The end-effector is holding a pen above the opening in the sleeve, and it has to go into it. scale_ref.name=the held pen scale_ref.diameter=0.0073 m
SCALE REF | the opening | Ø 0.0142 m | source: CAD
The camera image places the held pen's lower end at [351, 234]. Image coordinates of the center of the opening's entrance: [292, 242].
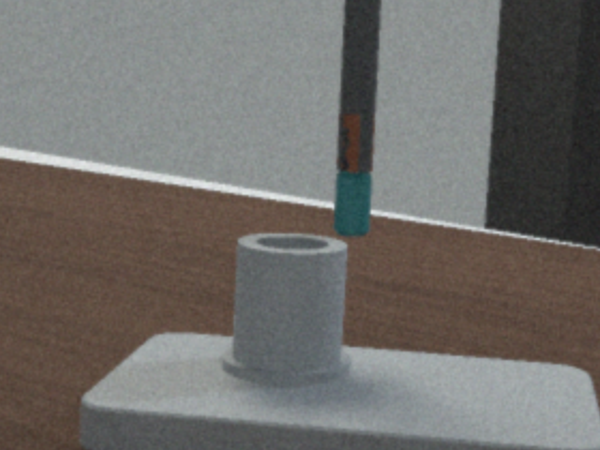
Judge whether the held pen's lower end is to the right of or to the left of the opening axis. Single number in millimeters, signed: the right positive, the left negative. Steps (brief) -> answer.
Lower end at [351, 234], opening at [292, 242]
Gap along the axis ≈ 0.2 mm
Pushed straight in, it lands at [351, 235]
Its miss has a component of 57.9 px to the right
Scale that way ≈ 5.06 px/mm
Offset = 57.9 / 5.06 = 11.4 mm
Final answer: 11.4
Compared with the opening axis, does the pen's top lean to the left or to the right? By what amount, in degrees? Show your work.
Lower end at [351, 234]
30 mm back along its center line: [358, 87]
If it were straight, that would be at [359, 87]
The difference has a component of 1.1 px to the left
At about 5.0 px/mm, that's 1.1 / 5.0 = 0.2 mm
Its top leans asin(0.2 / 30) = 0° that way
Final answer: 0°
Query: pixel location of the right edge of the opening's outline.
[329, 244]
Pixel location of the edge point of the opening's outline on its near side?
[291, 249]
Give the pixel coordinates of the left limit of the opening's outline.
[256, 241]
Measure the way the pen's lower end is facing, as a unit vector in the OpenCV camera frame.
[-0.05, 0.99, 0.11]
